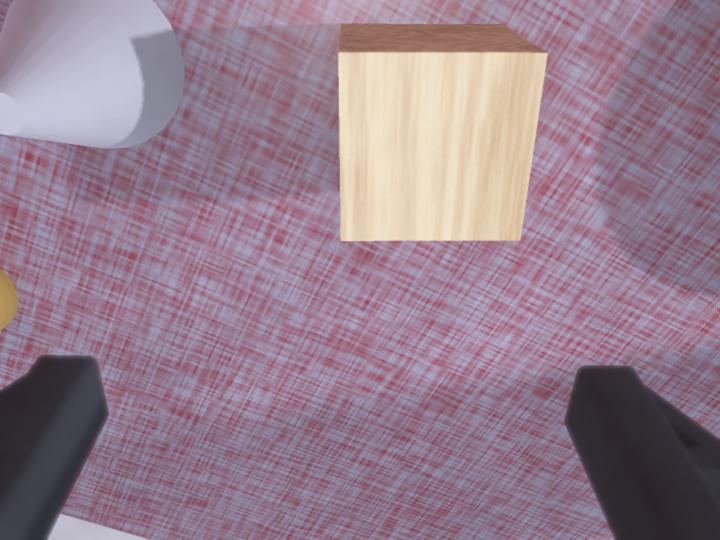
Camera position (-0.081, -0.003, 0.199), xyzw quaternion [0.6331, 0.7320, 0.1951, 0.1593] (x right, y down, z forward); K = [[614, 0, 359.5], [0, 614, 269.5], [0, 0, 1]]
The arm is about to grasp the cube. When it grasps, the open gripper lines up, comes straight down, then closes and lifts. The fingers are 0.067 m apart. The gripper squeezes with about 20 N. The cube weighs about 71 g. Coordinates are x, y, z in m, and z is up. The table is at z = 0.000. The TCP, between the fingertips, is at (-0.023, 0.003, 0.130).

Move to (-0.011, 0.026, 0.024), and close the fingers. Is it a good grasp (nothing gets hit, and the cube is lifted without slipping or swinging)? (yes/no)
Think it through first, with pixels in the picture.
Open fingertips: (305, 199) and (521, 205)
Their height above the table: 0.024 m
Way in: clear.
The fingers overlap it by 0.025 m from their tips.
Width at the pads: 0.048 m
Once gripped, the pads press on it head-on.
Weight: about 71 g
Center of mass: (426, 126), 0.024 m horizontally from the middle of where it's gripped
The pads can hold that.
Answer: yes
